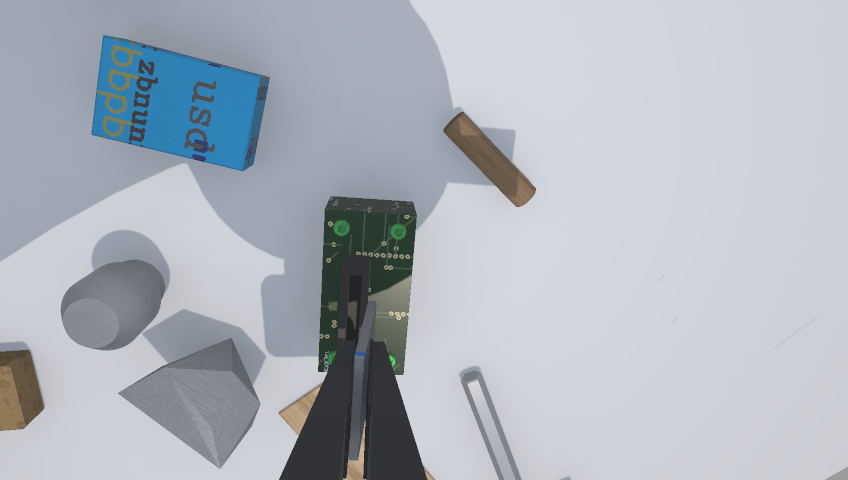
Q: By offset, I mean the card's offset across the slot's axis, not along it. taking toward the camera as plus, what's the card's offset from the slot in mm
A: +2.8 mm
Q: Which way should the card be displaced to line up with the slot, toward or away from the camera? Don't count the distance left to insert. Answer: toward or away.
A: away
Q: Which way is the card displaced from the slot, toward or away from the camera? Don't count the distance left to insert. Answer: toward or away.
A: toward
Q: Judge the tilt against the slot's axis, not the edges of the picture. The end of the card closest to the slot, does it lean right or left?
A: It leans right.
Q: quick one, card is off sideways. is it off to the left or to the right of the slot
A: to the right
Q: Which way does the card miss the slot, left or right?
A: right
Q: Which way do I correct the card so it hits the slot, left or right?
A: left
